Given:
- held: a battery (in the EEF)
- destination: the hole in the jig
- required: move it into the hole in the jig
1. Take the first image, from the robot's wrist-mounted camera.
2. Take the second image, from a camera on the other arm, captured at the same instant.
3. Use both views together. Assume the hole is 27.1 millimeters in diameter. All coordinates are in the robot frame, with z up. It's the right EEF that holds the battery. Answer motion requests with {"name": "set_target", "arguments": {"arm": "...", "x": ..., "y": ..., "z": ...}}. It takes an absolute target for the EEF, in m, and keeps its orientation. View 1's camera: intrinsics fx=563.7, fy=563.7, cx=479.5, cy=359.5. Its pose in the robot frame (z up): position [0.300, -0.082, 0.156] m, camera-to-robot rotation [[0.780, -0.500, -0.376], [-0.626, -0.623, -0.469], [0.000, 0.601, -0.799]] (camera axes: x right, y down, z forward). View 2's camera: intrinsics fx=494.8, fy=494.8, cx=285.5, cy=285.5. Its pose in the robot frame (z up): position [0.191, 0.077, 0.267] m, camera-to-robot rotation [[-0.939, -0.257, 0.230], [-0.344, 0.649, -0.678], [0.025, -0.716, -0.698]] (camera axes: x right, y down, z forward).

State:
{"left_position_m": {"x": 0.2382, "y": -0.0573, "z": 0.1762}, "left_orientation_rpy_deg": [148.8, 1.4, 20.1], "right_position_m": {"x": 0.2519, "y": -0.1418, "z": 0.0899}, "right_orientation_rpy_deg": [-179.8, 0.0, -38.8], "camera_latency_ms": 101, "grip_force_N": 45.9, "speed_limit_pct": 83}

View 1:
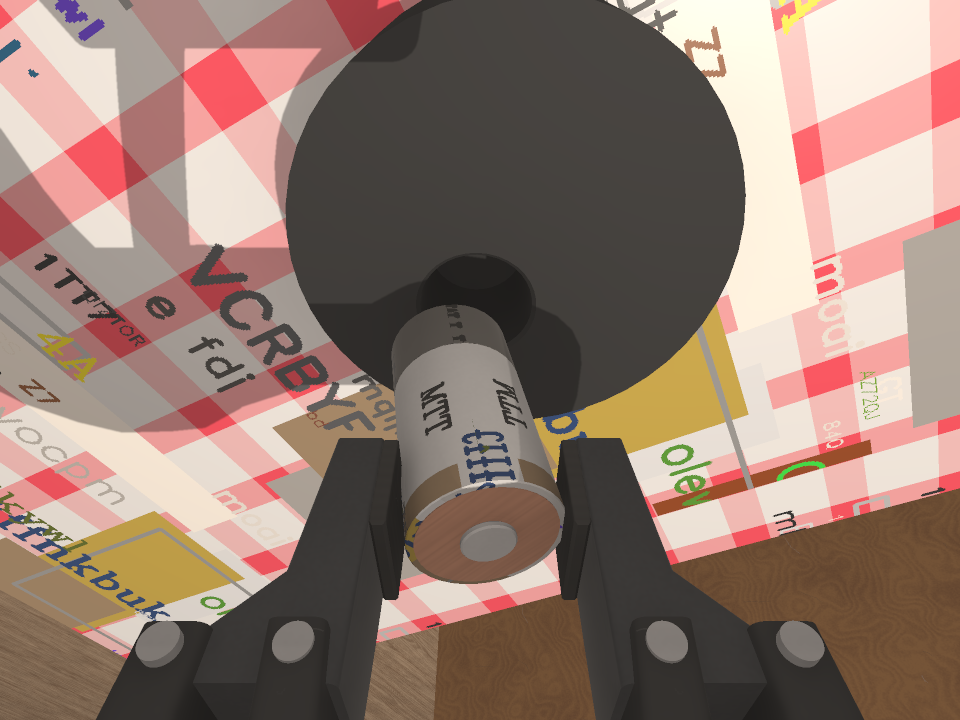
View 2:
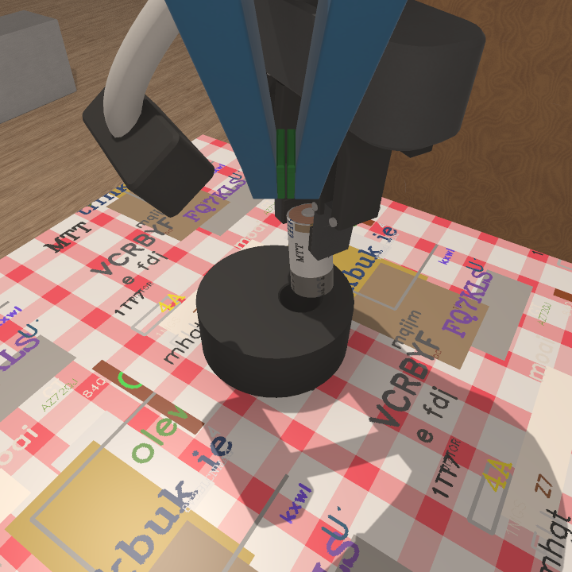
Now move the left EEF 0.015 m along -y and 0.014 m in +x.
{"name": "set_target", "arguments": {"arm": "left", "x": 0.2522, "y": -0.0723, "z": 0.1762}}

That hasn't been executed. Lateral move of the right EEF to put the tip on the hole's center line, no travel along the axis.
{"name": "set_target", "arguments": {"arm": "right", "x": 0.2592, "y": -0.1424, "z": 0.0899}}
